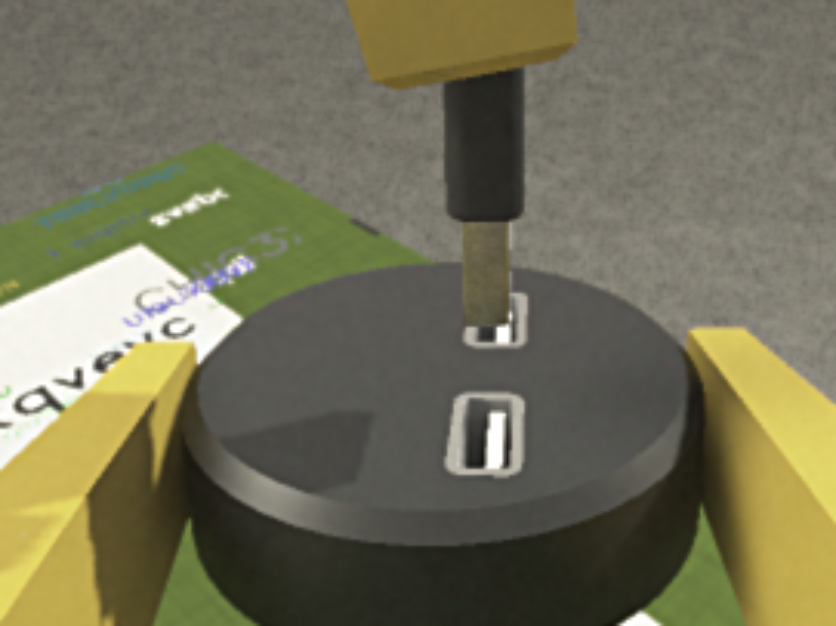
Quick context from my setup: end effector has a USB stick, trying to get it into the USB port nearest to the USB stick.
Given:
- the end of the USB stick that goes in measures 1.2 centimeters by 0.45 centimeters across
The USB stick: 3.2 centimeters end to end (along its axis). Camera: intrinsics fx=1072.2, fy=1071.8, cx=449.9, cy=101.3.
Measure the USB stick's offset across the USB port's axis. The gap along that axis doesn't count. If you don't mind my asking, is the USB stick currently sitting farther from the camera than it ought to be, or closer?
farther

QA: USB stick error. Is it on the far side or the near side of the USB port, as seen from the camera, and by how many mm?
Far side, 5.2 mm
